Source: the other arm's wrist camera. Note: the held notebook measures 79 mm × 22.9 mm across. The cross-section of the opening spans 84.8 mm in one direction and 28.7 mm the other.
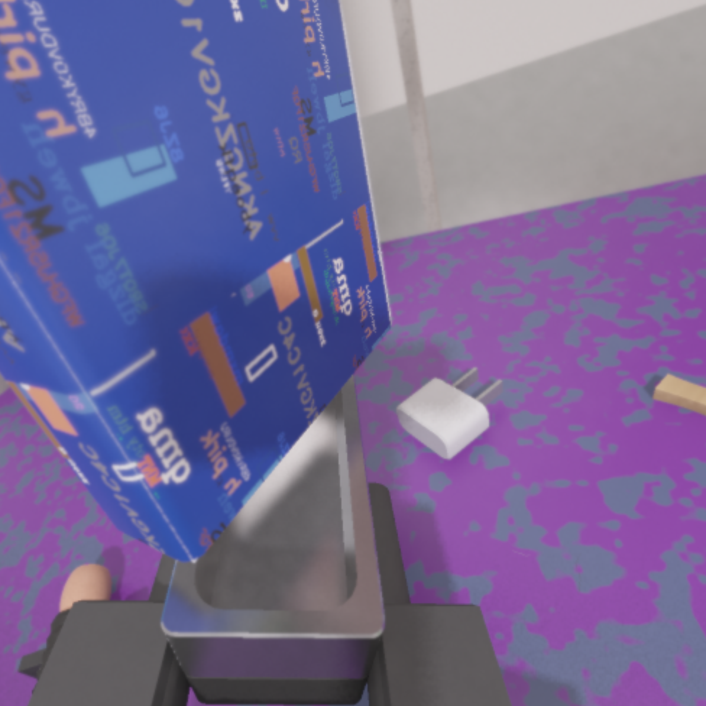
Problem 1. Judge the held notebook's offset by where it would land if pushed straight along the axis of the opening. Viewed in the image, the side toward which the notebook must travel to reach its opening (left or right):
Right
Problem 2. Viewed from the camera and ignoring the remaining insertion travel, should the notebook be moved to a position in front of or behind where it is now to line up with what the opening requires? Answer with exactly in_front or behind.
behind
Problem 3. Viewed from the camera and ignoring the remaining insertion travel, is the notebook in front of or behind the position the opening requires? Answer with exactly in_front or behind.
in_front
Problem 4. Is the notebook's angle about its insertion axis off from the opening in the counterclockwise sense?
No.
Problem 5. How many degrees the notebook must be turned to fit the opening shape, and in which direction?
31° counterclockwise
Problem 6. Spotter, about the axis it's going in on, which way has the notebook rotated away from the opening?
Clockwise
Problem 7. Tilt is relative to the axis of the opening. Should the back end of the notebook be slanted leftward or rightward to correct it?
It should be slanted rightward.
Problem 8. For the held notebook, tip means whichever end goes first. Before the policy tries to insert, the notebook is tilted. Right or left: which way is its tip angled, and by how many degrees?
Right, 15 degrees
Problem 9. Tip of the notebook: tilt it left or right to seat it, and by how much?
Left by 15°
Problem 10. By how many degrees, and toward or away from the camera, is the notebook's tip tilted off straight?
8 degrees, toward the camera.
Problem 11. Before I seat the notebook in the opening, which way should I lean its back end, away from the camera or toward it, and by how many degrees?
Toward the camera, by 8 degrees.
